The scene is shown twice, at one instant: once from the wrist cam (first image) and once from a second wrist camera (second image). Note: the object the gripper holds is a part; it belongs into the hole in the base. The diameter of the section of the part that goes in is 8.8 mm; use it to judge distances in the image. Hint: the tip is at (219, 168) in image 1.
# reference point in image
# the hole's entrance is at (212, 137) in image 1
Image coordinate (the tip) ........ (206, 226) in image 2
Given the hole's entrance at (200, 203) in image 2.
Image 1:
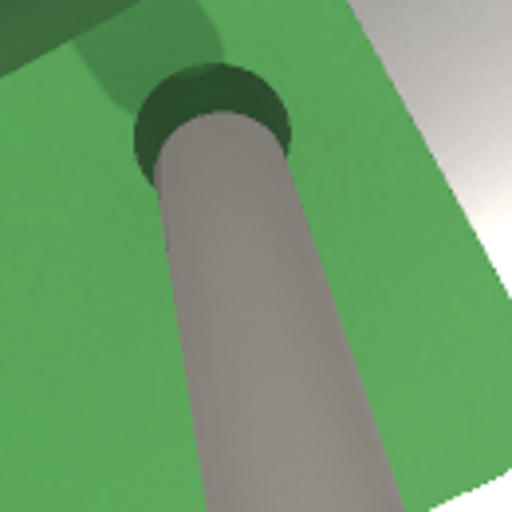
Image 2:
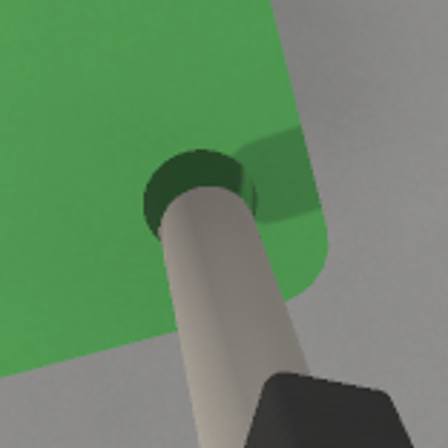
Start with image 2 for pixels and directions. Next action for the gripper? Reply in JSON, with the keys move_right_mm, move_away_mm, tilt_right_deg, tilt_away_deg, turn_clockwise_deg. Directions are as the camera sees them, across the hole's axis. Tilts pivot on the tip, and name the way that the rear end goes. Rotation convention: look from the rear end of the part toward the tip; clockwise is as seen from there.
{"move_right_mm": 0.0, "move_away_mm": 0.0, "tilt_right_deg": 0, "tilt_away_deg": 0, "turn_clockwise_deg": 0}
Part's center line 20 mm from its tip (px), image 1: (253, 304)
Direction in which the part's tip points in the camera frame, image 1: [-0.02, -0.32, 0.95]
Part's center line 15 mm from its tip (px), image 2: (226, 300)
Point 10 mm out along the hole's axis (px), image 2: (212, 246)
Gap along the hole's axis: 5.5 mm
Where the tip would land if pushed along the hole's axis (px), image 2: (199, 203)
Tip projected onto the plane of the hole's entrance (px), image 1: (212, 138)
